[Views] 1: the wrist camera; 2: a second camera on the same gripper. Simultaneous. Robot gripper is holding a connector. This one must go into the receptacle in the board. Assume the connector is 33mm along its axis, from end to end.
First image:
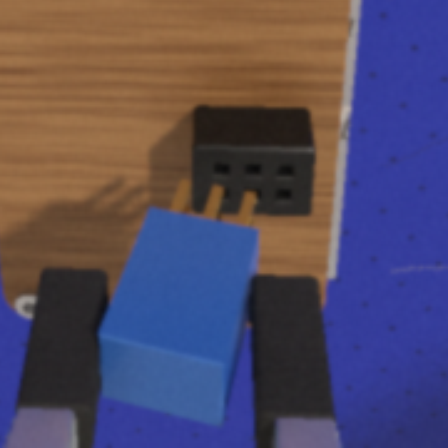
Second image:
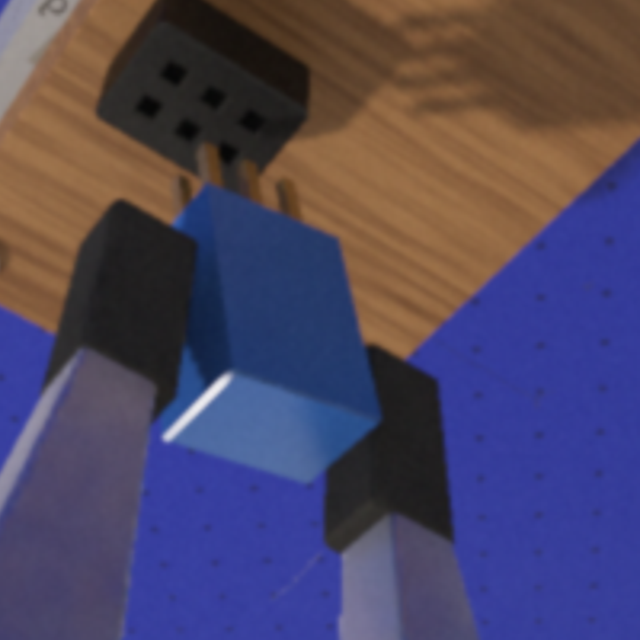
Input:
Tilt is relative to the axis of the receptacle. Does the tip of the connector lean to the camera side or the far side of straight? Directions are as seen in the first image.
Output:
It leans to the far side, by 2.9°.

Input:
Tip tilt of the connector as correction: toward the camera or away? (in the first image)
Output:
As correction, the tip should be tilted 2.9° toward the camera.

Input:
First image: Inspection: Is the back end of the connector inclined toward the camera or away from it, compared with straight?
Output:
The back end is inclined 2.9° toward the camera.

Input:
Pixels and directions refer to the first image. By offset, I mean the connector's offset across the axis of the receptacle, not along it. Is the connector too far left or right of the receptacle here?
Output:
left

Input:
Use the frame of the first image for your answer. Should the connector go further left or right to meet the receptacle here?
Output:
right

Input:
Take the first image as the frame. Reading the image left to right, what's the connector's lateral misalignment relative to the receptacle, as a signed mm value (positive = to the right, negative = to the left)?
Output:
-6 mm

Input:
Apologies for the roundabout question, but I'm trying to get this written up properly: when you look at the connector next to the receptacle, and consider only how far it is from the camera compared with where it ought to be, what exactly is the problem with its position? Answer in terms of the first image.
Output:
It's too close to the camera

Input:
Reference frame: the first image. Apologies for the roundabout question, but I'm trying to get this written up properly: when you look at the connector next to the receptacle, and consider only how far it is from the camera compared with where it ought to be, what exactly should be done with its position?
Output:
Move it farther from the camera

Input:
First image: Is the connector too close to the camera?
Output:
Yes.

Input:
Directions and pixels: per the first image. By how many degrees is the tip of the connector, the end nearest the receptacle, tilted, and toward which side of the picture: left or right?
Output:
13.1° to the right

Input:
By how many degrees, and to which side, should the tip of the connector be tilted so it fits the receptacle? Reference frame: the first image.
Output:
13.1° to the left
